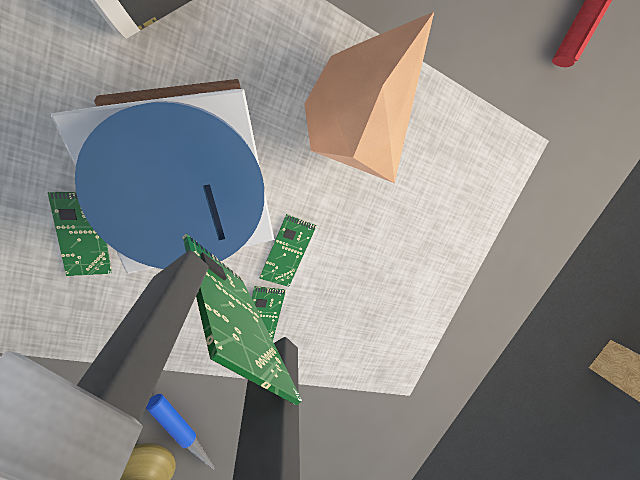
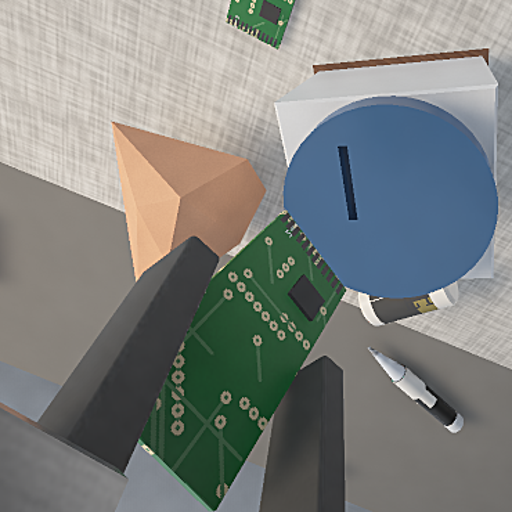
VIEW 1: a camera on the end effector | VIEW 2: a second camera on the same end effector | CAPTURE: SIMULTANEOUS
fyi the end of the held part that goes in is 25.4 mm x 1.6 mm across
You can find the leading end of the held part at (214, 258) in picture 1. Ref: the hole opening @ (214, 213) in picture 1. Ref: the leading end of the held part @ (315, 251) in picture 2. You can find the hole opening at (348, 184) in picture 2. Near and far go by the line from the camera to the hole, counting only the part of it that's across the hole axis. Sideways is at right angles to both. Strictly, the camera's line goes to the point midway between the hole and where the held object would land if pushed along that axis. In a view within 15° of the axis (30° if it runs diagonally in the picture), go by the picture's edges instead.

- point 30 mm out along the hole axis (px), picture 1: (214, 241)
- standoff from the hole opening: 42.3 mm
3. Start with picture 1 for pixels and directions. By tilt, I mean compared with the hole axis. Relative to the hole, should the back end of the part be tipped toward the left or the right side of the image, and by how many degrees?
Toward the left side, 9 degrees
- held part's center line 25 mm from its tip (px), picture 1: (229, 299)
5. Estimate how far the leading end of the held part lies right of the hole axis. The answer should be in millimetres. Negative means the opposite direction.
0.1
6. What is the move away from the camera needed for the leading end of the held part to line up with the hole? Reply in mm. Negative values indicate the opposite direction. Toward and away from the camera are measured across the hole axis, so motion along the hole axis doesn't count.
-0.5
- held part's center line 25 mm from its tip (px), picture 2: (263, 317)
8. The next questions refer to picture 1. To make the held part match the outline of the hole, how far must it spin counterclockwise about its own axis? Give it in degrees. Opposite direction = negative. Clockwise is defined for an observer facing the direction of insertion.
-29
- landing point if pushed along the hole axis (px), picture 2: (348, 183)
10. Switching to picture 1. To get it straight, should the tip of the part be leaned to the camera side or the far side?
Lean it 2° to the camera side.
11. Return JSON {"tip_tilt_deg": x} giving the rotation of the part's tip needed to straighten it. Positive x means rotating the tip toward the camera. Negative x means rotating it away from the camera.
{"tip_tilt_deg": 2}
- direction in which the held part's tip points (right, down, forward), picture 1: [-0.44, -0.38, 0.81]
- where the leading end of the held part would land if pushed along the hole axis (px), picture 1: (214, 214)
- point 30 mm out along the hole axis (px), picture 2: (327, 228)
